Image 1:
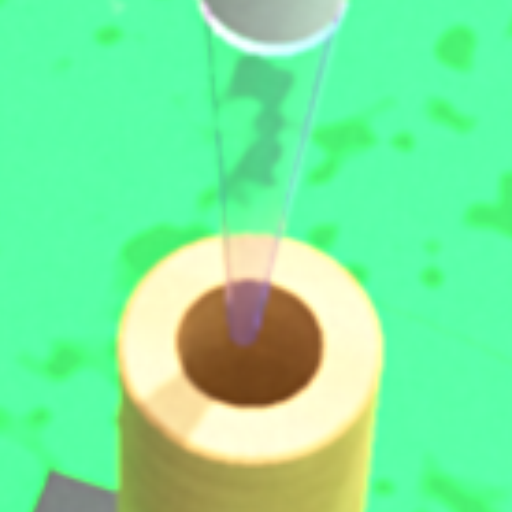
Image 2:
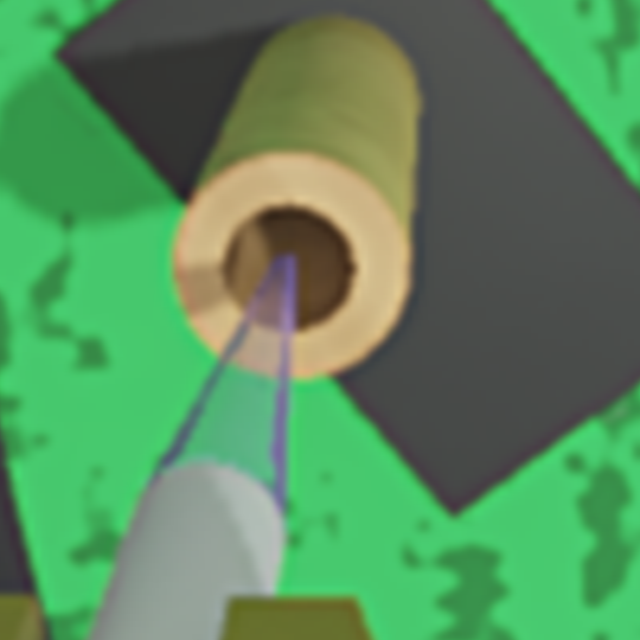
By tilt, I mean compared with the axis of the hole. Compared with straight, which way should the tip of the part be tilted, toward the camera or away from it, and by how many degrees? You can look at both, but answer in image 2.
Away from the camera, 4.0°
